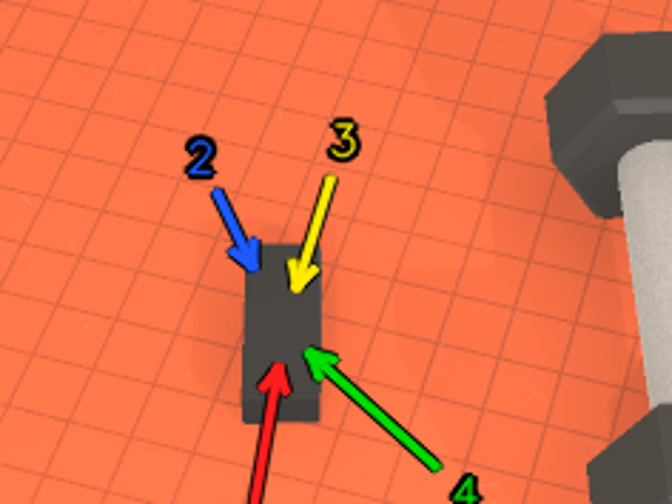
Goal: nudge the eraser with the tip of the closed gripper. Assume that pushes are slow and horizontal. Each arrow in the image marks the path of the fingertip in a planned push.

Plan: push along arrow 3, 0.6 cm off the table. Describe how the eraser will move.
It slides along with almost no turn.
